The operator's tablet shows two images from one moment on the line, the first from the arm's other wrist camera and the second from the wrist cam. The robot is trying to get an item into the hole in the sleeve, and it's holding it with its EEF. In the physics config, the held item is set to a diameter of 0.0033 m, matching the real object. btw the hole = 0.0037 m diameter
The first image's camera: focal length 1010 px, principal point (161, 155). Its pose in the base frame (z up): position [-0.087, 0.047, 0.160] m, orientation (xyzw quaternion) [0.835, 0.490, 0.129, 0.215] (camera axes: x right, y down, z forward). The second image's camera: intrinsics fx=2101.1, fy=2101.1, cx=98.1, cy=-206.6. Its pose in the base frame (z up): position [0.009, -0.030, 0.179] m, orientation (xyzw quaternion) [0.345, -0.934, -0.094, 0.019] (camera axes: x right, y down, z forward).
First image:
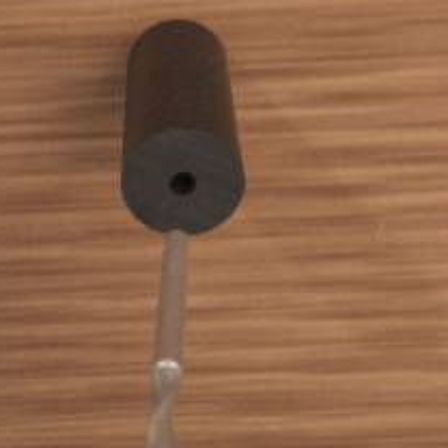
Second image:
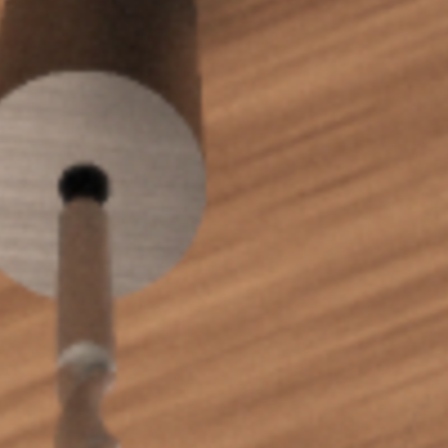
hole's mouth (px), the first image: (182, 183)
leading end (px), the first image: (176, 238)
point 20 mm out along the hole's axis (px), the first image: (186, 268)
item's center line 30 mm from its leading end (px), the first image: (164, 410)
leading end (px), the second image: (83, 221)
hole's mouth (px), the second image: (84, 187)
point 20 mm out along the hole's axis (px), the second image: (72, 309)
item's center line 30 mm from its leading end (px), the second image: (87, 416)
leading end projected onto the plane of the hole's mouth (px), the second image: (89, 160)
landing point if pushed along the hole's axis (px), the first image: (175, 194)

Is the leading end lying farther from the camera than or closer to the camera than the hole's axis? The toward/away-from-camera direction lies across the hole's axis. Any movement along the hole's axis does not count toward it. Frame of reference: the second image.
closer

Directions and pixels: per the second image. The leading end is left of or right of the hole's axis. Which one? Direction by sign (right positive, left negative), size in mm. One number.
0.2

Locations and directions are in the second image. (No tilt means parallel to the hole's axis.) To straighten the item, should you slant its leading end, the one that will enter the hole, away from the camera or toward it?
toward

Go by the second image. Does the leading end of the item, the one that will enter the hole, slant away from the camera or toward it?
away

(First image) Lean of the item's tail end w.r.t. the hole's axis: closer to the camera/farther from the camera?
farther
